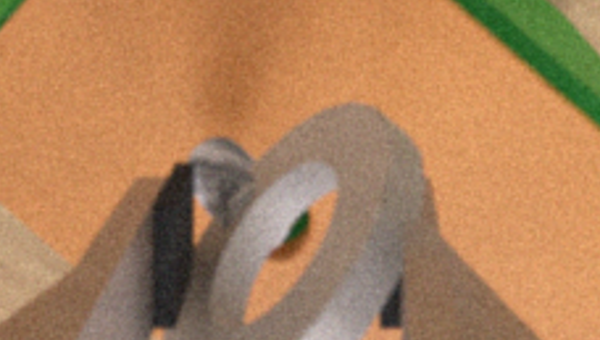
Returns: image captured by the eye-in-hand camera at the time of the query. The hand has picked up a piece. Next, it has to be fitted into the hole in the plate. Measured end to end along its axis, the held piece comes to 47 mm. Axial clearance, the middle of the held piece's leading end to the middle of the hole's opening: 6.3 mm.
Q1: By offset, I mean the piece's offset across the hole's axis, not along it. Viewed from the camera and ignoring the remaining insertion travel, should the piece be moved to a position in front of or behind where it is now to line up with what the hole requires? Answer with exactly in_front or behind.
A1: behind
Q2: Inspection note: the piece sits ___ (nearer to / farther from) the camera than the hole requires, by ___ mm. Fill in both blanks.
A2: Nearer to, 7.0 mm
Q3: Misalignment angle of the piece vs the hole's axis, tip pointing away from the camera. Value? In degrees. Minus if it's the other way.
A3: 7
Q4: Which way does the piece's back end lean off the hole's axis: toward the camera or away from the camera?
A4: toward
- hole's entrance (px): (275, 223)
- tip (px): (215, 167)
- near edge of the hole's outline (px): (285, 189)
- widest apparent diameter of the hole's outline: 71 px
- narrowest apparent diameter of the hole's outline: 70 px
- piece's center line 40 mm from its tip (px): (319, 289)
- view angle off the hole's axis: 21 deg
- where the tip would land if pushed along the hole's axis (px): (221, 151)
